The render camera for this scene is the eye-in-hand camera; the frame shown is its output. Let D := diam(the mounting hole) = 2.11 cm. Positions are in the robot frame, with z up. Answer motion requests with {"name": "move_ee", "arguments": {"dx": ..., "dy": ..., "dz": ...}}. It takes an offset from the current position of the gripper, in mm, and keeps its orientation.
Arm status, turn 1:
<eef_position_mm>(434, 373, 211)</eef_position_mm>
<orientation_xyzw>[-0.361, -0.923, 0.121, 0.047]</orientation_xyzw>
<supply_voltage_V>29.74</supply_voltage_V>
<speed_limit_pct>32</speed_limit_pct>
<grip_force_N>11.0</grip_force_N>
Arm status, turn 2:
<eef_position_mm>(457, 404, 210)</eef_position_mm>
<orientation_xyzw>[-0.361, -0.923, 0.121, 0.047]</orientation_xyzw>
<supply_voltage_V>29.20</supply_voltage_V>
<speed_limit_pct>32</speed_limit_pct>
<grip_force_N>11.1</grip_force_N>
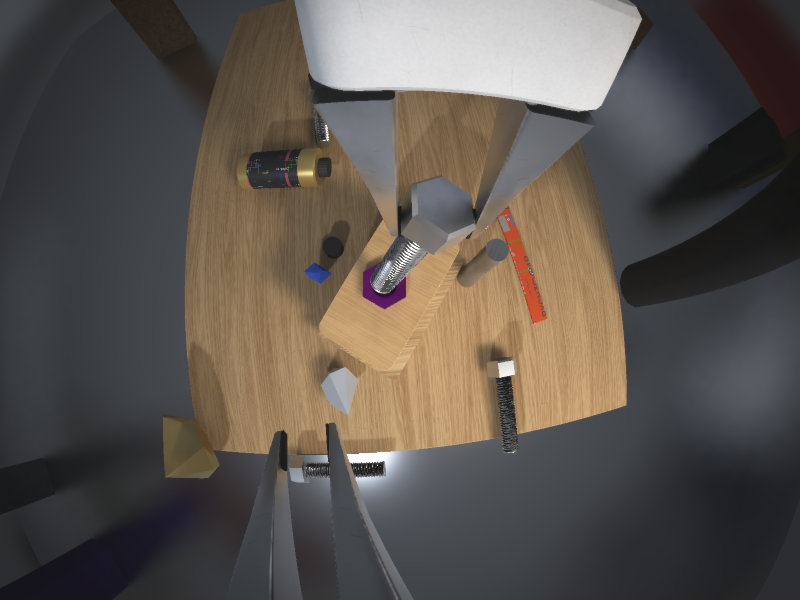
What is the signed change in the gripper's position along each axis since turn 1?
(23, 31, -1)

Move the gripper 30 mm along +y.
{"name": "move_ee", "arguments": {"dx": 0, "dy": 30, "dz": 0}}
